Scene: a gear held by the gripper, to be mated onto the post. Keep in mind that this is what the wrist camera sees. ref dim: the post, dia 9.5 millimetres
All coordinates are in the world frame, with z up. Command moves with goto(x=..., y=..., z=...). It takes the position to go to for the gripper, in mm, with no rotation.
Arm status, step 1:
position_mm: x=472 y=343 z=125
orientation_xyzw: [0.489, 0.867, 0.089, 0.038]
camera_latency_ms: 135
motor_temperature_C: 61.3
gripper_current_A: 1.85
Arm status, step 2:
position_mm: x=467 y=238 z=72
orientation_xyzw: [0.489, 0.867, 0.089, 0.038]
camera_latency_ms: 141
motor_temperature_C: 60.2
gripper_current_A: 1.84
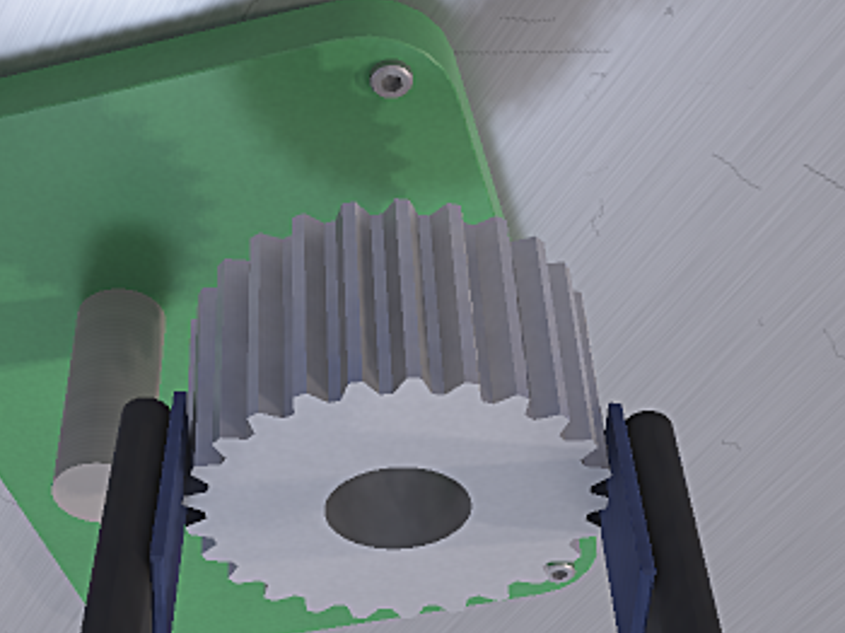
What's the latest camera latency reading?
141 ms
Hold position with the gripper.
goto(x=467, y=238, z=72)
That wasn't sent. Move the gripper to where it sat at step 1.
goto(x=472, y=343, z=125)
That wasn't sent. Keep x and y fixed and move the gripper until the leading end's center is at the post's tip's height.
goto(x=467, y=238, z=71)
